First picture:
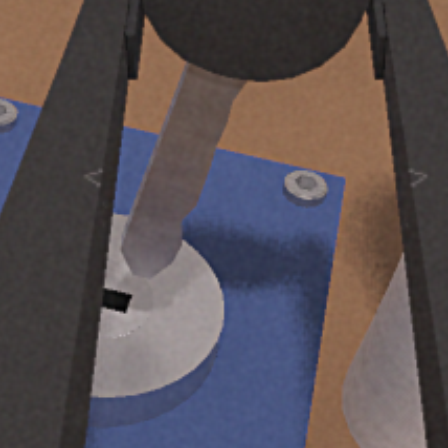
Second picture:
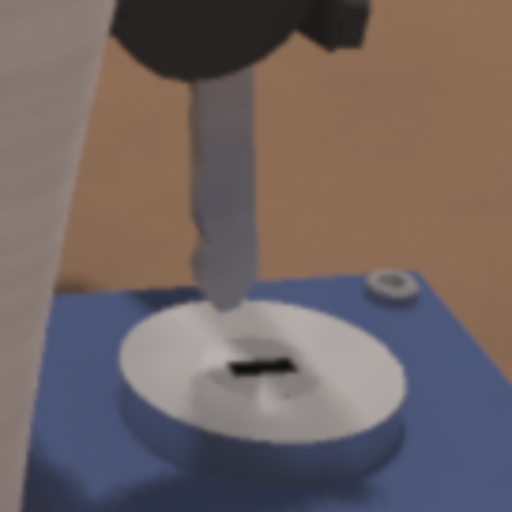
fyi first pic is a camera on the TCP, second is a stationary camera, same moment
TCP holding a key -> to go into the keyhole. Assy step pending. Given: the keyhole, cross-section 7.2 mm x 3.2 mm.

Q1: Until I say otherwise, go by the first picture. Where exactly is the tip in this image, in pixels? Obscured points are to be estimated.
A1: (142, 269)
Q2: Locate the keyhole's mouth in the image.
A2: (99, 297)
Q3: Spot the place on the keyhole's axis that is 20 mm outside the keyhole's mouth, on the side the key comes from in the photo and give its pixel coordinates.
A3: (118, 163)
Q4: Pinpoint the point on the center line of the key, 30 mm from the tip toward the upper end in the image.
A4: (226, 50)
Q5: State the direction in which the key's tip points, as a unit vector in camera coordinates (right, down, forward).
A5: [-0.33, 0.84, 0.44]
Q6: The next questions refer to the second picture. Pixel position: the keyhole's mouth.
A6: (262, 367)
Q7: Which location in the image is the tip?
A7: (223, 304)
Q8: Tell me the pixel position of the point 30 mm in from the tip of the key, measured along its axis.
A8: (215, 51)
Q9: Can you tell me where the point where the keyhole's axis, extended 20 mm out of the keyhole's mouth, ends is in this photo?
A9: (282, 192)
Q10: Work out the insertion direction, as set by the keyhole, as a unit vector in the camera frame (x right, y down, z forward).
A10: [-0.08, 0.94, 0.32]
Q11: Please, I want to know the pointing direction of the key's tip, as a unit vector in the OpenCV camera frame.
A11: [0.04, 0.90, 0.44]
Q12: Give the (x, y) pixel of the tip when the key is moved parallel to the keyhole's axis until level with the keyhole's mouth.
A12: (216, 365)
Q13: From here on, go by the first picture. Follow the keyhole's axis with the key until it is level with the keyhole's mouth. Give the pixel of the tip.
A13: (134, 313)
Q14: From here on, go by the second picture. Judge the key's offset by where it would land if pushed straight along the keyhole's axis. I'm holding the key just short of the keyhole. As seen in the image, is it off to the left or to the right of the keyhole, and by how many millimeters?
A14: To the left, 4.7 mm
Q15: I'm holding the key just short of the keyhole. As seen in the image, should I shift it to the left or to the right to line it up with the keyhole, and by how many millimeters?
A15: To the right, 4.7 mm
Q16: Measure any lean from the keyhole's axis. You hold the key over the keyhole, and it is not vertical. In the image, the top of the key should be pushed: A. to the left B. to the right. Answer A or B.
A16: B
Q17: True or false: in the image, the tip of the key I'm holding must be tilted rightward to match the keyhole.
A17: False
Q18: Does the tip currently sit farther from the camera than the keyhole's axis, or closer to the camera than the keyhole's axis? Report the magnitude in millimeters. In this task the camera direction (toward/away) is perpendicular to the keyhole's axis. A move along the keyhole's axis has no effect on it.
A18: closer, 0.6 mm
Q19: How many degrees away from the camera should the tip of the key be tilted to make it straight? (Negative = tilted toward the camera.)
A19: -8°
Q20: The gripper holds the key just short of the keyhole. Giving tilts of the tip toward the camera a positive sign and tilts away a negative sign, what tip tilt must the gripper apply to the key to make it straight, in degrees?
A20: +8°
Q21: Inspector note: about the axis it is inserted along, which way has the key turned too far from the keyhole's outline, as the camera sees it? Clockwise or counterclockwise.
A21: counterclockwise
